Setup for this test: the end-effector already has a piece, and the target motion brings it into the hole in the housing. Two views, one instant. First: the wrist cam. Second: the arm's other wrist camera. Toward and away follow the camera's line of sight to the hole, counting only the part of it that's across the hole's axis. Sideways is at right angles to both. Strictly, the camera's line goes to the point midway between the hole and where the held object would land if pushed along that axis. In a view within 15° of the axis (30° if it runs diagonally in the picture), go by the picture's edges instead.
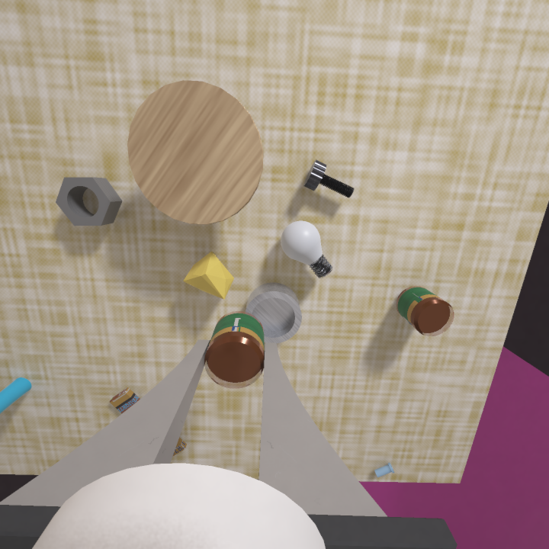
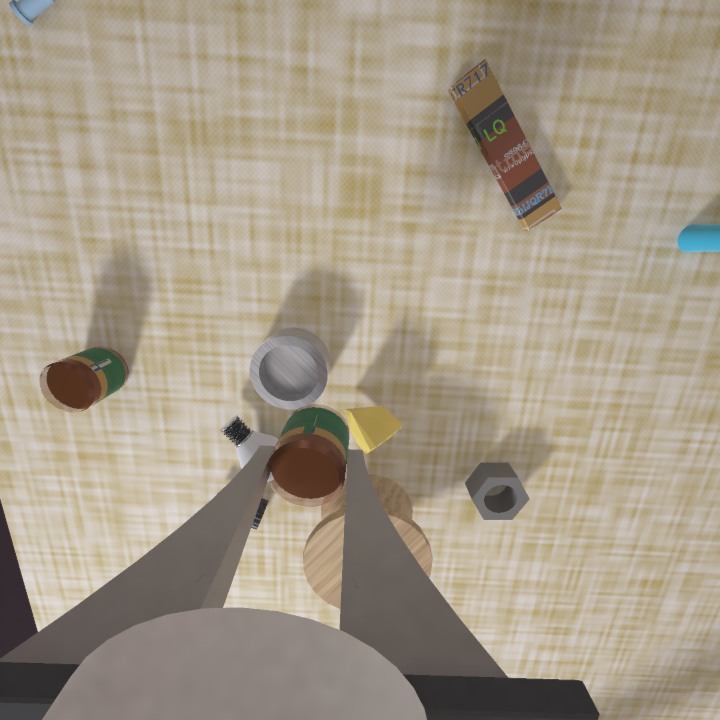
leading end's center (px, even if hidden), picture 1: [239, 332]
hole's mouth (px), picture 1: [273, 318]
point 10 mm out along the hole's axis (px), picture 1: [273, 324]
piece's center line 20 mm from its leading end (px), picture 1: [236, 349]
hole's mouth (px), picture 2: [288, 373]
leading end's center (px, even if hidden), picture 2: [317, 431]
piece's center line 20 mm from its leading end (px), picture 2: [310, 456]
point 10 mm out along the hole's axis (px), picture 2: [285, 380]
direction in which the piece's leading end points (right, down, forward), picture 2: [0.03, -0.32, 0.95]
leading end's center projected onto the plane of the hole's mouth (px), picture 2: [326, 393]
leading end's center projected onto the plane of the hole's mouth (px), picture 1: [245, 303]
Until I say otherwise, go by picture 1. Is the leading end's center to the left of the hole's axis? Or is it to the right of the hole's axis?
left
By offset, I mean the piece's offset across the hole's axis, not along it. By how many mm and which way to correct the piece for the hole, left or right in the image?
21.9 mm right
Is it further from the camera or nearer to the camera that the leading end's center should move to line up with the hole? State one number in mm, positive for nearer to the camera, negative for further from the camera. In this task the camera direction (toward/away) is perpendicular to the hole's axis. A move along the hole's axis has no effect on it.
-10.0
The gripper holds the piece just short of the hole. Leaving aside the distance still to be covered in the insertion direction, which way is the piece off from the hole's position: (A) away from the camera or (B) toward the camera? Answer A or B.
B
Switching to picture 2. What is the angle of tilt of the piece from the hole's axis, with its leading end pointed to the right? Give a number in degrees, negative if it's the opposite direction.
1
